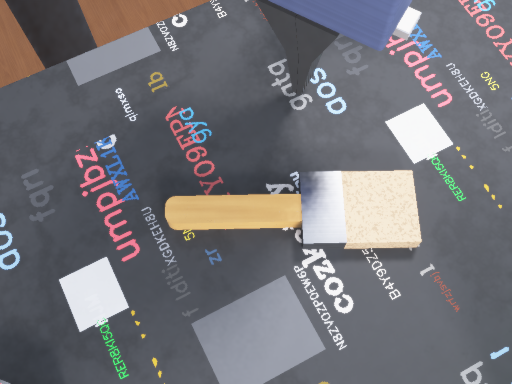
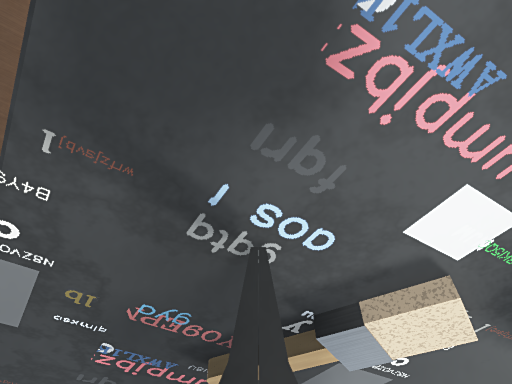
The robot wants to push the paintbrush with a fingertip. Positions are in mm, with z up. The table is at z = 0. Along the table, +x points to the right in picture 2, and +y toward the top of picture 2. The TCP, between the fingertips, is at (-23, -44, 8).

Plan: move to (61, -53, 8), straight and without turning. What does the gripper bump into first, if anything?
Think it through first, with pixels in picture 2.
Path of the gripper's tip: (258, 257) to (453, 271)
Height above the table: 8 mm to 8 mm
Nothing is in the way.
Answer: Nothing

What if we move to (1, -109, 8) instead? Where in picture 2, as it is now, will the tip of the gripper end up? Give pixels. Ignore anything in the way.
(302, 333)

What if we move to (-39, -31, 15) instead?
(215, 252)

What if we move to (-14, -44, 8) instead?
(280, 257)
